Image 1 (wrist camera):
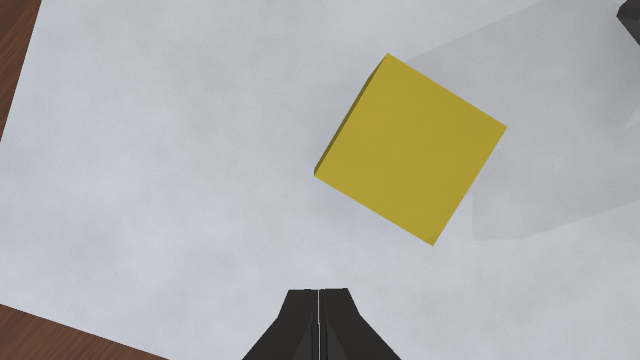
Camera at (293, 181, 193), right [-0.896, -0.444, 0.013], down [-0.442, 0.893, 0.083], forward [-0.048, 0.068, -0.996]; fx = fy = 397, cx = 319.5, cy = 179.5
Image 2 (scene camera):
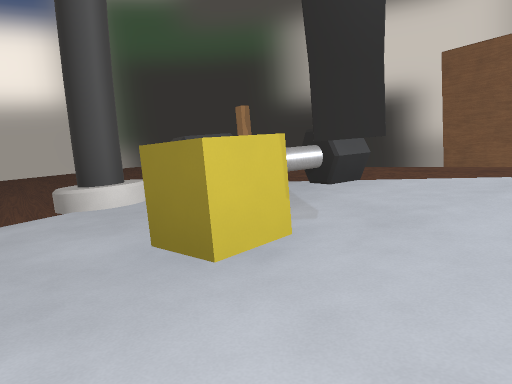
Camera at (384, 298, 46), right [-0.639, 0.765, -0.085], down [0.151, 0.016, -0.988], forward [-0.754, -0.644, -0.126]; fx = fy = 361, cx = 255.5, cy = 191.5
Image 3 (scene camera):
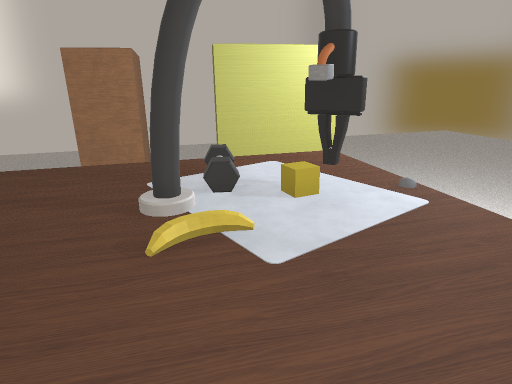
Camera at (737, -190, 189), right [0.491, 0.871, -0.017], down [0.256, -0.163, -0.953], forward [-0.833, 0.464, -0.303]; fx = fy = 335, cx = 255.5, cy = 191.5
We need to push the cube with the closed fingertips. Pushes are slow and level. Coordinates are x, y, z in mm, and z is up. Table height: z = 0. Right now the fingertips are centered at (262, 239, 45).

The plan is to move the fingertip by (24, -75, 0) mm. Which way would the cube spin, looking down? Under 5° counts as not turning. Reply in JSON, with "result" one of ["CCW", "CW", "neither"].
{"result": "CW"}
